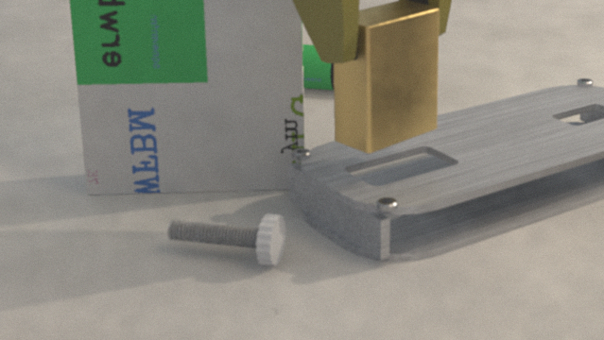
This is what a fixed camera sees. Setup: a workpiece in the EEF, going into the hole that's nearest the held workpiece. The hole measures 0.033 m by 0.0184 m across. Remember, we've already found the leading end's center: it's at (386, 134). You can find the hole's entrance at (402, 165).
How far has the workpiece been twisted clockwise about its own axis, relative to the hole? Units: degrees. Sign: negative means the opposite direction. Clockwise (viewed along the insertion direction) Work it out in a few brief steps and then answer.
Across its leading end, its midline runs from (368, 128) to (405, 141)
Matched to the hole, that would run from (372, 127) to (401, 142)
So it's rolled about 10° counterclockwise
Final answer: -10
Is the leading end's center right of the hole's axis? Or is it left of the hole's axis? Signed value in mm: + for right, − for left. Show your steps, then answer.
Leading end at (386, 134), hole at (402, 165)
Gap along the axis ≈ 11.6 mm
Pushed straight in, it lands at (386, 170)
Its miss has a component of 15.3 px left
Scale that way ≈ 3.28 px/mm
Offset = 15.3 / 3.28 = 4.7 mm
Final answer: -4.7
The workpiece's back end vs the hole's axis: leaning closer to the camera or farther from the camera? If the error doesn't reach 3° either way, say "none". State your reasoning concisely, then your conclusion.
If it were straight, the workpiece would be seen about 69° from end-on
It's seen about 69° from end-on
Its back end leans 69 - 69 = 0°
Final answer: none
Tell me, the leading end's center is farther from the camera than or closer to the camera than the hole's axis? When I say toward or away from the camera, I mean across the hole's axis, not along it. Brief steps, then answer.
Leading end at (386, 134), hole at (402, 165)
Gap along the axis ≈ 11.6 mm
Pushed straight in, it lands at (386, 170)
Its miss has a component of 4.8 px closer to the camera
Scale that way ≈ 1.26 px/mm
Offset = 4.8 / 1.26 = 3.8 mm
Final answer: Closer
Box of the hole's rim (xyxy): [340, 145, 462, 187]
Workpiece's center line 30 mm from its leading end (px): (386, 38)
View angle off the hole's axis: 67°
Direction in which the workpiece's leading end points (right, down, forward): [-0.01, 0.95, 0.32]
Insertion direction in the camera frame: [-0.01, 0.95, 0.32]
